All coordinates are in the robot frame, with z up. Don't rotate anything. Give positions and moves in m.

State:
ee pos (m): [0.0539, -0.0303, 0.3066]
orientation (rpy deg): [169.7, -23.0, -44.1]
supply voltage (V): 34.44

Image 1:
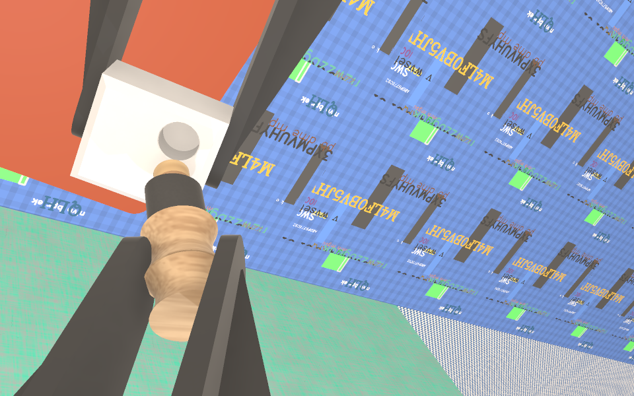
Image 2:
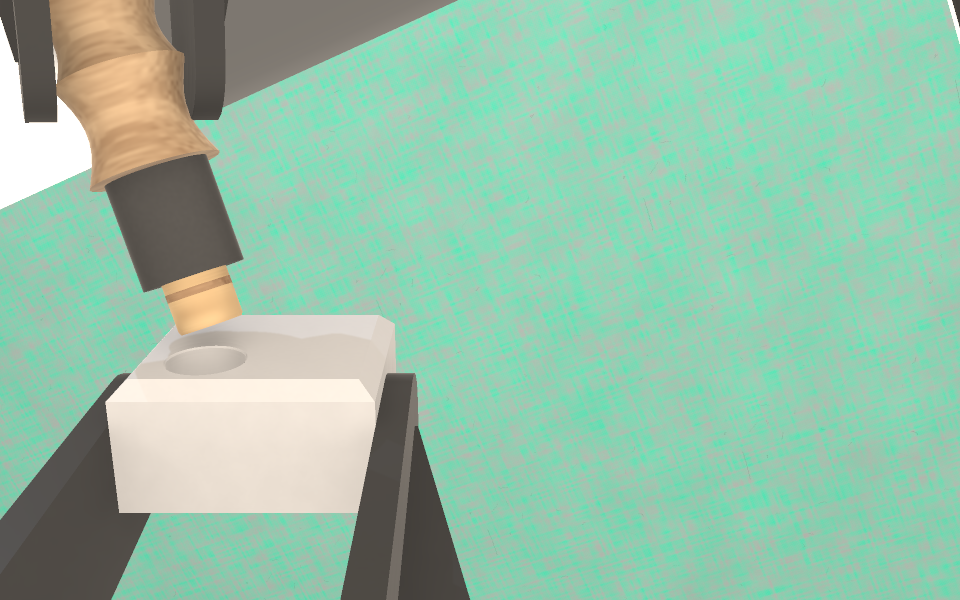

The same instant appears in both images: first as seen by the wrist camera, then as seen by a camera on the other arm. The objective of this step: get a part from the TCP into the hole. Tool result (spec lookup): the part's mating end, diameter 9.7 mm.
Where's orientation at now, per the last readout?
[169.7, -23.0, -44.1]
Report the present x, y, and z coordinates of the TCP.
[0.0539, -0.0303, 0.3066]
